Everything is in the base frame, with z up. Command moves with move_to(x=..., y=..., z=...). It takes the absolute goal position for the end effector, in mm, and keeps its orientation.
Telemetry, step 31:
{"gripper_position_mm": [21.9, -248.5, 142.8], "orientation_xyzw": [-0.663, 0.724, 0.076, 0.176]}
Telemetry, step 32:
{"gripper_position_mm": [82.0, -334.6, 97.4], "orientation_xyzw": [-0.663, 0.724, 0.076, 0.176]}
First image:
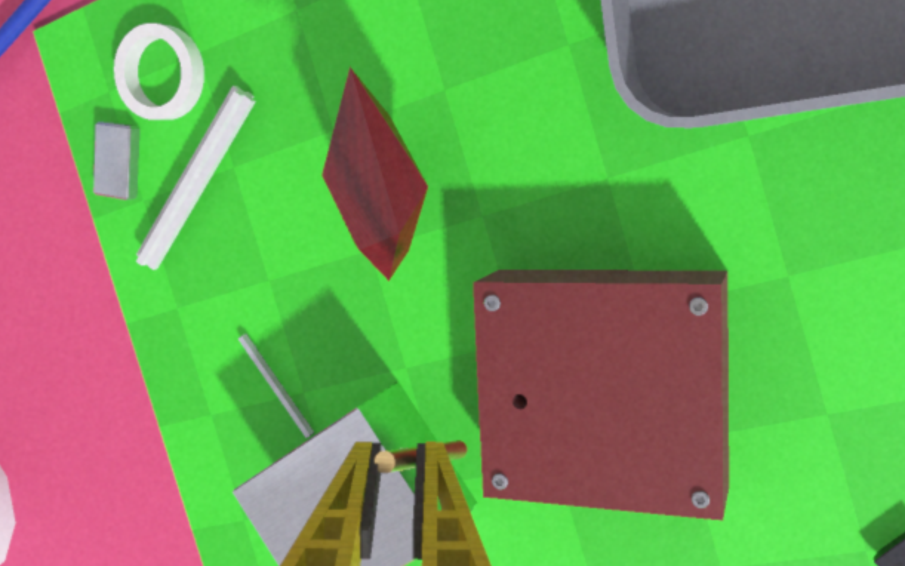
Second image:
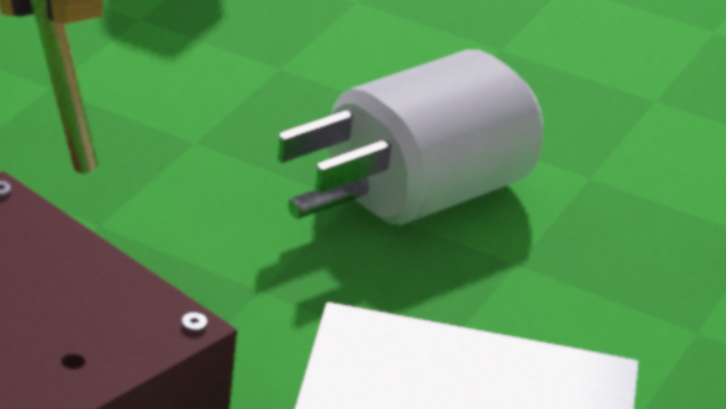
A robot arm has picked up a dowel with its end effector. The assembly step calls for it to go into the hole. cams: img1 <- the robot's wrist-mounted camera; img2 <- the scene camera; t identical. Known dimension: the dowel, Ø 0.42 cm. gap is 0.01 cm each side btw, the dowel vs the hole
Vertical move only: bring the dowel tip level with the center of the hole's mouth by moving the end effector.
move_to(x=82.0, y=-334.6, z=54.5)

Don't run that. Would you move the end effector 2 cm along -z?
move_to(x=82.0, y=-334.6, z=77.4)
